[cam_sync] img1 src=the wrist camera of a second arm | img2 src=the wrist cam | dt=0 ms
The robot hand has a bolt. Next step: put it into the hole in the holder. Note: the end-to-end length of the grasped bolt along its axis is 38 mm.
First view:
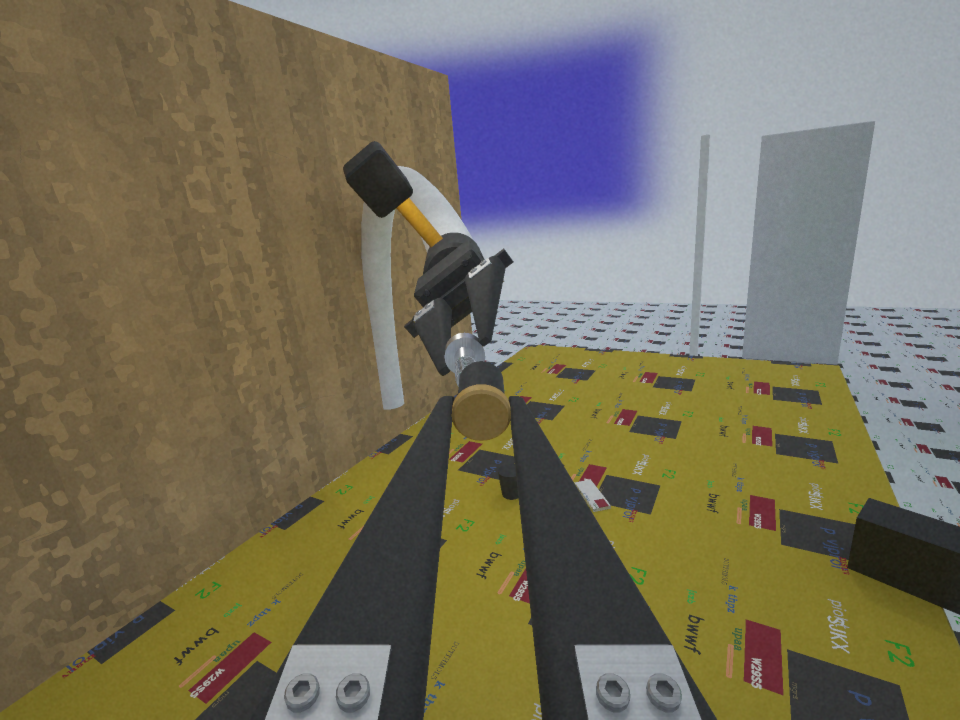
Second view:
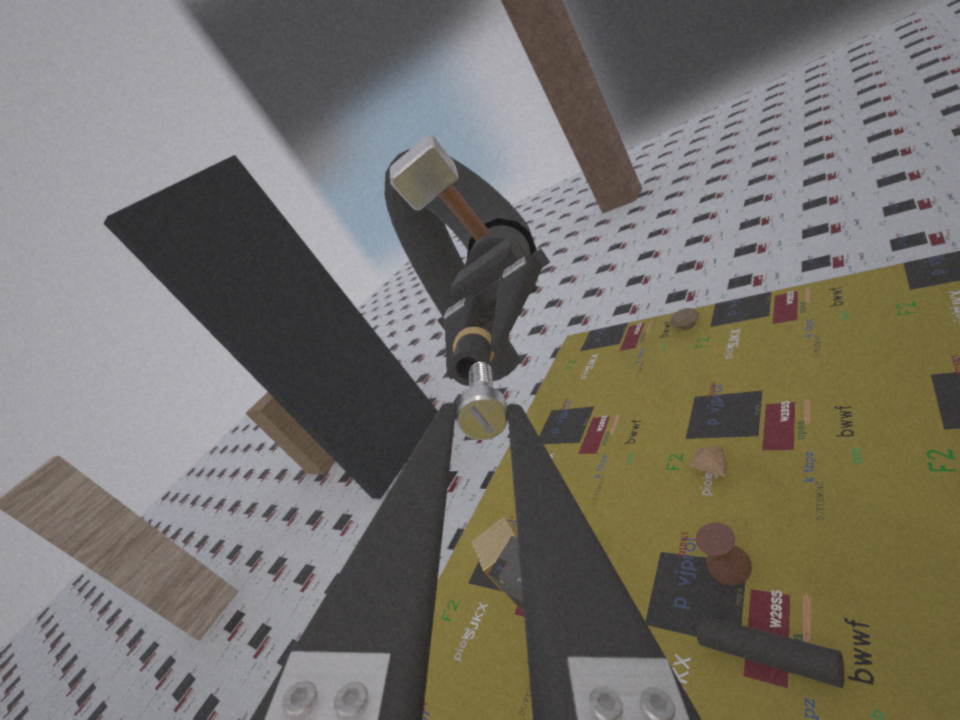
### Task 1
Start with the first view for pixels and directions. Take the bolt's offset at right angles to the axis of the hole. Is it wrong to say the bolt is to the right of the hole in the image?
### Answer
Yes

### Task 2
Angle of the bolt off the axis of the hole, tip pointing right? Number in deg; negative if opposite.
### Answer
4

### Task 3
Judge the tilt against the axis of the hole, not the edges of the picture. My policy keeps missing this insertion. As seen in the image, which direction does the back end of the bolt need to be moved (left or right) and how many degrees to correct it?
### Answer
Right, 4 degrees

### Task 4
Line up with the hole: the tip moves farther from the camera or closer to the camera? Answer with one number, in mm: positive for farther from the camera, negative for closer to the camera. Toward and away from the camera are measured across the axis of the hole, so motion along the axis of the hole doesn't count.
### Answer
-3

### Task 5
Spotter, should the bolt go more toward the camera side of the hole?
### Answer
Yes

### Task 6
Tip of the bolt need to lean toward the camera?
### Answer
No

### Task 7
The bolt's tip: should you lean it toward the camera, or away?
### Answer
away
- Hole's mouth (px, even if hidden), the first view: (481, 380)
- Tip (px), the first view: (467, 381)
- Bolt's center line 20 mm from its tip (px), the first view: (465, 364)
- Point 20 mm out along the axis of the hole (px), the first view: (481, 359)
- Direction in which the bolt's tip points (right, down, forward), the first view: [0.06, 0.34, -0.94]
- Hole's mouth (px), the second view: (468, 368)
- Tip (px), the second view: (480, 371)
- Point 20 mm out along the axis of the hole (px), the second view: (462, 389)
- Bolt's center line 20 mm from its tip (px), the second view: (481, 394)
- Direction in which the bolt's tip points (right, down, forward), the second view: [-0.01, -0.43, 0.90]
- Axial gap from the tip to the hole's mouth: 5 mm
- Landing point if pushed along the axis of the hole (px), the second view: (481, 366)
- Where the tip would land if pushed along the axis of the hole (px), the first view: (467, 386)
